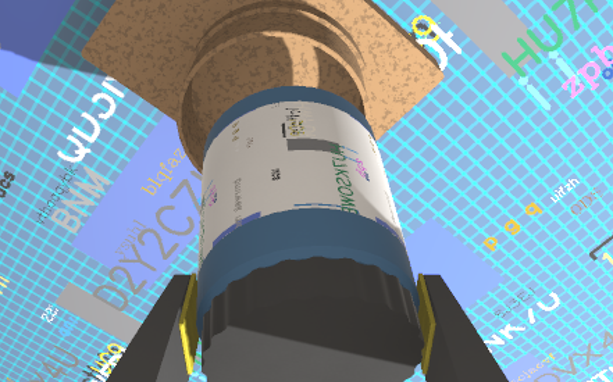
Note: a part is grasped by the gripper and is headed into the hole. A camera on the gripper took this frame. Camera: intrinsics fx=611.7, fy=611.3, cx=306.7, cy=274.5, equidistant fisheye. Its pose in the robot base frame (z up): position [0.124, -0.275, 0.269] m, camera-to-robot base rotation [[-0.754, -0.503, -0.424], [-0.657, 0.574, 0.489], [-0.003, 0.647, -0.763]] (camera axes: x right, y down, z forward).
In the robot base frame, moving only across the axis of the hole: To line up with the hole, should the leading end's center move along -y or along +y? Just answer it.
+y
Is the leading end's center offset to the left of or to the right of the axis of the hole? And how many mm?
right, 7.5 mm
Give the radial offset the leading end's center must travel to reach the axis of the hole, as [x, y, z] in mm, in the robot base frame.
[7.9, 1.8, 0.0]
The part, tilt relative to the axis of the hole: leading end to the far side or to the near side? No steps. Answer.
near side
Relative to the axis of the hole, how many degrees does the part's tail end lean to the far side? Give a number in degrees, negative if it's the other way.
+8
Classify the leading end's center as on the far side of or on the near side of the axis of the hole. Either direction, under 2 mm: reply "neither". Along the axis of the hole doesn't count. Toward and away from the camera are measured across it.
far side
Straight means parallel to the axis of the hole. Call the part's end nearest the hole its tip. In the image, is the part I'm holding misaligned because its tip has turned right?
No
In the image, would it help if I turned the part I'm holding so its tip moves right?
Yes
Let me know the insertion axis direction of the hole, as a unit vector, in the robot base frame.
[0.00, 0.00, -1.00]
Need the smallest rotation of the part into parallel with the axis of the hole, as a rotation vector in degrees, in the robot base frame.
[3, 10, 0]
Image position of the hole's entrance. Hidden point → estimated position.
(272, 124)
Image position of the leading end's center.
(290, 156)
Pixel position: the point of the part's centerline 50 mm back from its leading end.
(301, 257)
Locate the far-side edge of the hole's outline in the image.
(267, 200)
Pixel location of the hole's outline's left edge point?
(181, 118)
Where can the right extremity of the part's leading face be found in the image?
(368, 158)
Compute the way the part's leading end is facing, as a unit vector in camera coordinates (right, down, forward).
[-0.09, -0.75, 0.65]
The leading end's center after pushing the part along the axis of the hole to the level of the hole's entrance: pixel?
(291, 132)
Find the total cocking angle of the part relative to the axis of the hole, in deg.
10 degrees
